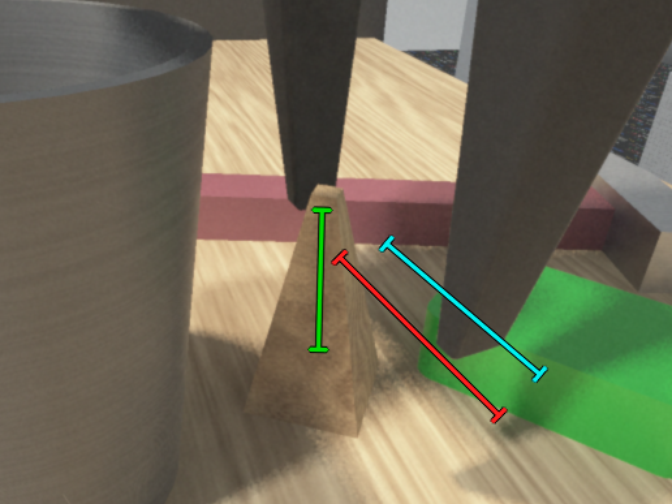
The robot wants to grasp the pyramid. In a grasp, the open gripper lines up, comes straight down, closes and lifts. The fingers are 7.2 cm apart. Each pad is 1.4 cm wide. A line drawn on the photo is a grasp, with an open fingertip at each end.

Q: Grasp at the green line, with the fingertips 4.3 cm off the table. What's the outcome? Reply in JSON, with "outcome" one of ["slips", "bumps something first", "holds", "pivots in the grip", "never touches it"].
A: {"outcome": "holds"}
